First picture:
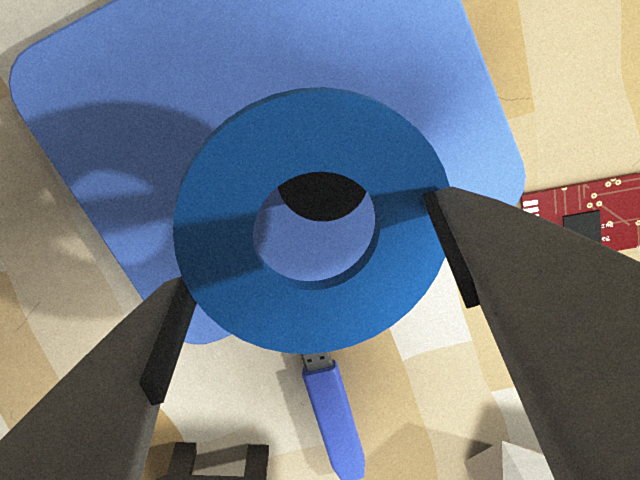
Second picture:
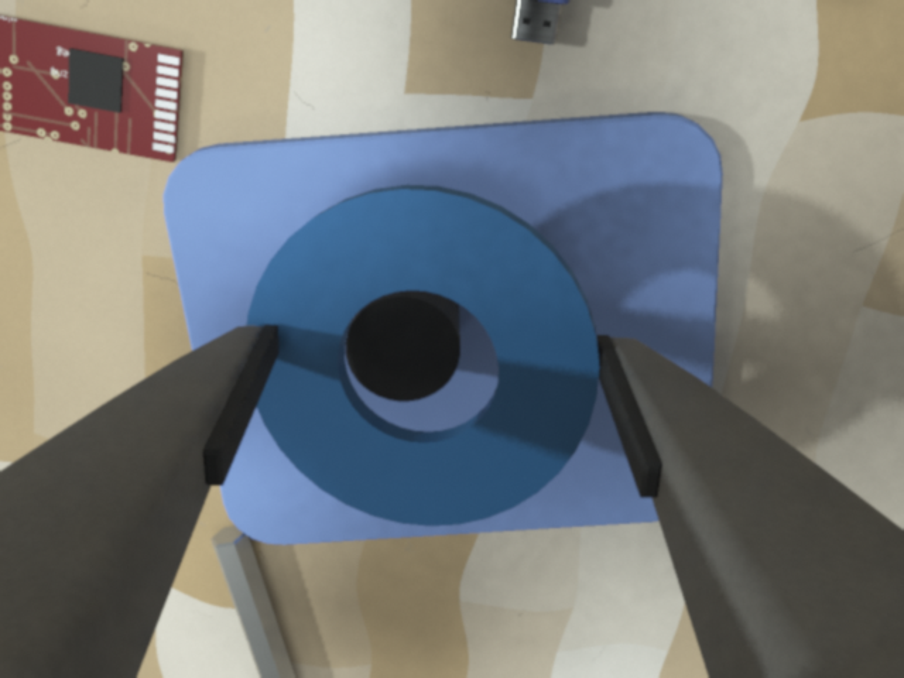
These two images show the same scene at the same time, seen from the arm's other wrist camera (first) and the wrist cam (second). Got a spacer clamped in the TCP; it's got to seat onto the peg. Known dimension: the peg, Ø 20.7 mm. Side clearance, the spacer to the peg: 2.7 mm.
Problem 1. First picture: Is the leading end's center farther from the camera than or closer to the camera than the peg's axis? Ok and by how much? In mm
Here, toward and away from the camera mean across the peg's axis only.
6 mm farther
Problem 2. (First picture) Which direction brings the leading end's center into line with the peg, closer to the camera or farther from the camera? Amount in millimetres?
6 mm closer
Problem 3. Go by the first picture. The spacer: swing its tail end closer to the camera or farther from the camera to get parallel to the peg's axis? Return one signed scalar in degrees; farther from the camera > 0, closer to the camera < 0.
0
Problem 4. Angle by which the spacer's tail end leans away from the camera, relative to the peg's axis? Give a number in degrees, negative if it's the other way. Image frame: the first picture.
0
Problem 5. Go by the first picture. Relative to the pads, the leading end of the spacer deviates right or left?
Left
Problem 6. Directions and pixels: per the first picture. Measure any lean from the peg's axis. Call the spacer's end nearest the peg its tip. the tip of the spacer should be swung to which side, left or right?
right
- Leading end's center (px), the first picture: [314, 225]
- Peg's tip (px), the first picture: [322, 178]
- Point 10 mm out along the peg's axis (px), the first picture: [323, 193]
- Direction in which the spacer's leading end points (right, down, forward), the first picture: [-0.17, -0.40, 0.90]
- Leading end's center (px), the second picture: [421, 359]
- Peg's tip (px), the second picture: [402, 350]
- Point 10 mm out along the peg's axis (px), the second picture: [400, 374]
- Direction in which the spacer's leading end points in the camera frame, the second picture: [0.15, -0.33, 0.93]
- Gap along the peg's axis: 14 mm
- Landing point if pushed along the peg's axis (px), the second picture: [424, 327]
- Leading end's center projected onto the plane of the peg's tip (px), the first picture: [314, 202]
